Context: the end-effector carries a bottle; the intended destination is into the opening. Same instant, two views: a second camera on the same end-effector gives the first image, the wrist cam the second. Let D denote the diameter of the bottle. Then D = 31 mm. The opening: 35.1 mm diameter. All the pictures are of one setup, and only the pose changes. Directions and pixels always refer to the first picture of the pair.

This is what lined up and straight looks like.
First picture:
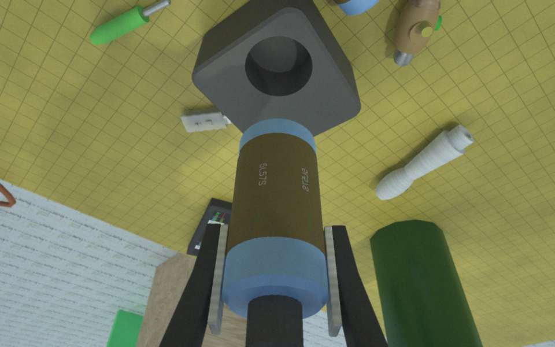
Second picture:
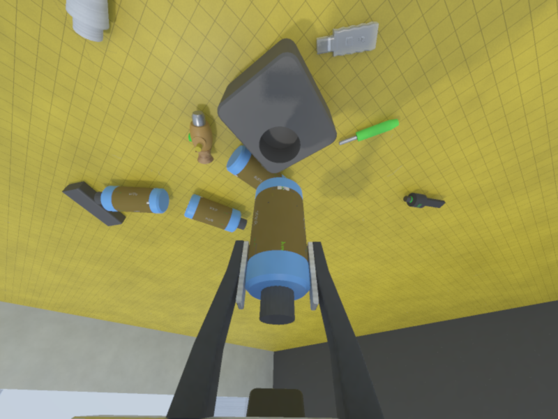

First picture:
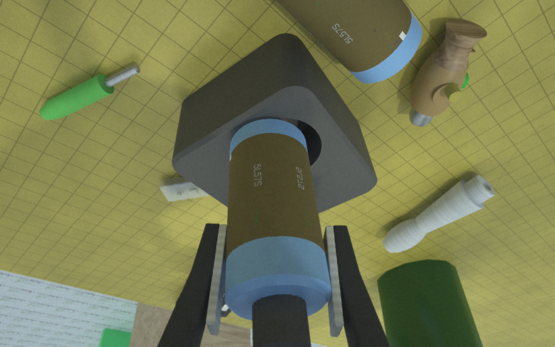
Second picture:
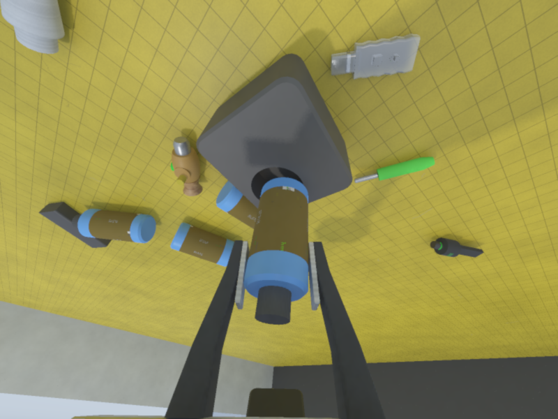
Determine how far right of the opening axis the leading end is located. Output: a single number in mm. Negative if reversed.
-4.8

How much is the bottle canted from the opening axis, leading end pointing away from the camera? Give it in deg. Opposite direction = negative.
1

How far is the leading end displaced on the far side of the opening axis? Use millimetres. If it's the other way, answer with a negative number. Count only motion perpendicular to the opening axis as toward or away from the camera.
-3.8

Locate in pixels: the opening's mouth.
(280, 150)

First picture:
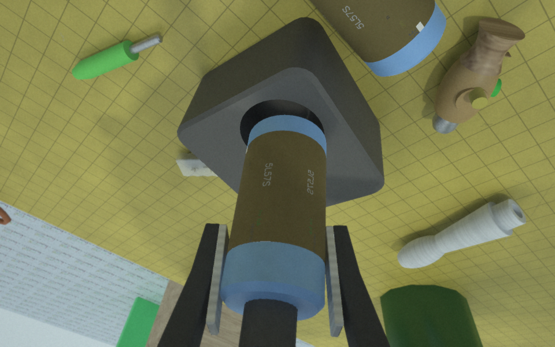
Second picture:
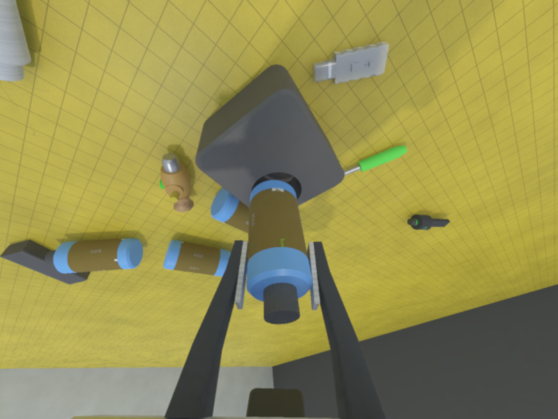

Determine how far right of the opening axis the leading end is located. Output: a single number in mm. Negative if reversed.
2.8

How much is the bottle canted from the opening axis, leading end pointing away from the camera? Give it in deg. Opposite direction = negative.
-4

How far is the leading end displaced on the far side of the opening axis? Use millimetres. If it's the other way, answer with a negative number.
-0.8

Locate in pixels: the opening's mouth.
(281, 134)
